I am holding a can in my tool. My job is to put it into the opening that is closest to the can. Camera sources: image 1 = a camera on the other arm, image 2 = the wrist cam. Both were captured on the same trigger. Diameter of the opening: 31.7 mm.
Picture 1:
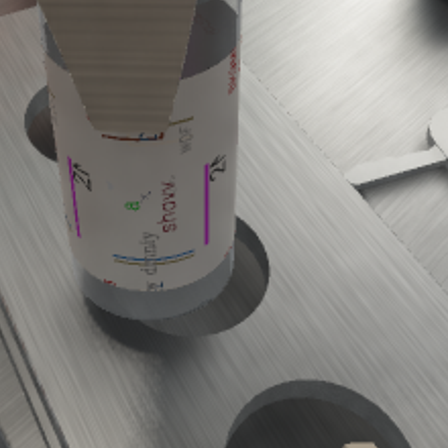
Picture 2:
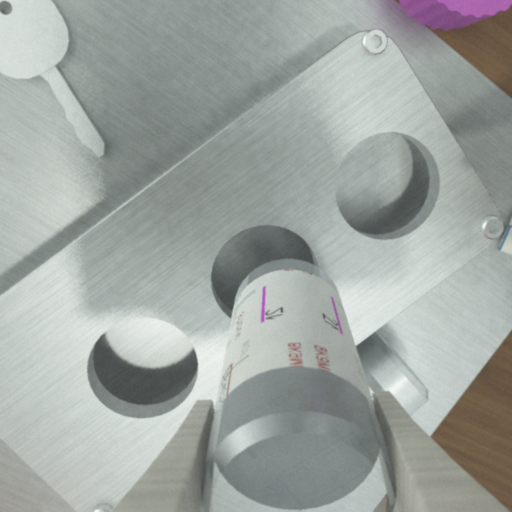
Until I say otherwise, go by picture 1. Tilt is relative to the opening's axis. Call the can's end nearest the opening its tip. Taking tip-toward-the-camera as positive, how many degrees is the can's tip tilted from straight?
7.6 degrees
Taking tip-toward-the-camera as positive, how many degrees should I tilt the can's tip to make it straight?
-7.6 degrees
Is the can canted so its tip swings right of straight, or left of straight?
Right
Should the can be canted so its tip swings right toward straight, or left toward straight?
Left
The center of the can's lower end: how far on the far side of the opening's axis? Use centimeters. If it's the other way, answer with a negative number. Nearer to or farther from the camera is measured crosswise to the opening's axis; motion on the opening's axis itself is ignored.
-0.50
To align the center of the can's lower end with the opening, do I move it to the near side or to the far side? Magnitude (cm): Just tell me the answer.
Far side, 0.50 cm
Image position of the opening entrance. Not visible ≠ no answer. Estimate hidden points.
(187, 263)
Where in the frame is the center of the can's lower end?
(153, 263)
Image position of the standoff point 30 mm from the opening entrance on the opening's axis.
(197, 160)
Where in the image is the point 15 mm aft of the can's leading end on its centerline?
(150, 204)
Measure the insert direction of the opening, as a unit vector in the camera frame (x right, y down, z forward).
[-0.02, 0.72, 0.70]
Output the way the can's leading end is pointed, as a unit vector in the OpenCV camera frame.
[0.04, 0.81, 0.59]
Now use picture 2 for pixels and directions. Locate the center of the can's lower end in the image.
(287, 305)
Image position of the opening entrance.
(265, 278)
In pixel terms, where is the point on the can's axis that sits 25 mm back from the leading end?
(290, 356)
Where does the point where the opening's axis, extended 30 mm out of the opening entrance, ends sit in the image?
(279, 321)
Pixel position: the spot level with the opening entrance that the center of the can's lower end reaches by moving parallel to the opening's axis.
(284, 297)
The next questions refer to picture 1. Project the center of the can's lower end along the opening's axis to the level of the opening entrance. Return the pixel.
(152, 282)
